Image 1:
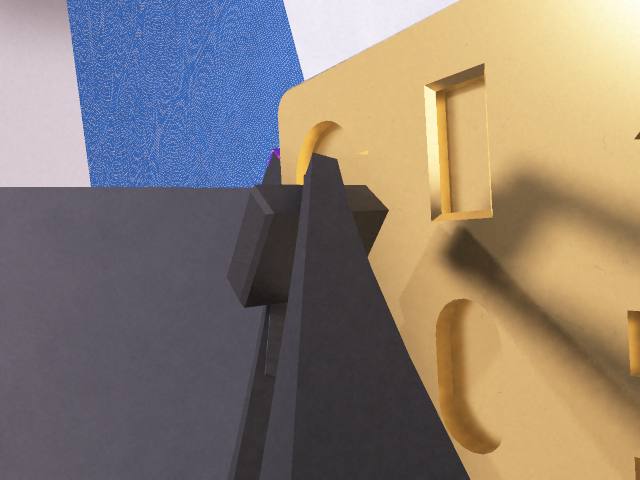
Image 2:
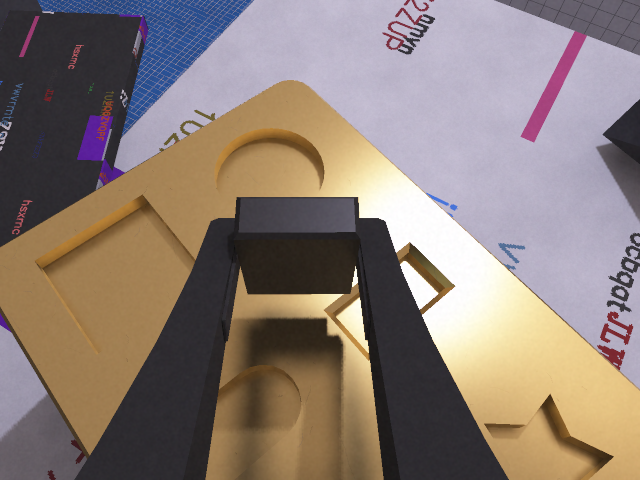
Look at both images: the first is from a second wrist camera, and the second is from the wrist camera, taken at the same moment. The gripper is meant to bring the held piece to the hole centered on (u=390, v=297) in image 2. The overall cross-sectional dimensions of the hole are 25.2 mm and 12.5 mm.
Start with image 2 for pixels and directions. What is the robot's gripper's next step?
Turn the held piece 39° anticlockwise, as seen from its back end. Move the held piece 20.7 mm to the right and 5.2 mm away from the viewer. Then slide it straight in.
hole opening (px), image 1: (456, 147)
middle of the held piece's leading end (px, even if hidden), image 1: (361, 240)
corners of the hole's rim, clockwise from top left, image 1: (429, 91), (478, 73), (485, 209), (436, 213)
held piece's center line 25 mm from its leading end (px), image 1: (248, 248)
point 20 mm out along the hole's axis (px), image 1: (376, 142)
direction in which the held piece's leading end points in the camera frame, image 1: [0.84, -0.05, 0.54]
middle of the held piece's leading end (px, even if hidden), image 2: (299, 277)
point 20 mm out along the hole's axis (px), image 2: (404, 261)
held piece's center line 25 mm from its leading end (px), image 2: (297, 217)
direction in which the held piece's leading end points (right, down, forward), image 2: [-0.02, 0.47, 0.88]
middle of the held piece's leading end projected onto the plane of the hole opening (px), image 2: (300, 302)
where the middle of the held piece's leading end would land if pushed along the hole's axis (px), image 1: (416, 237)
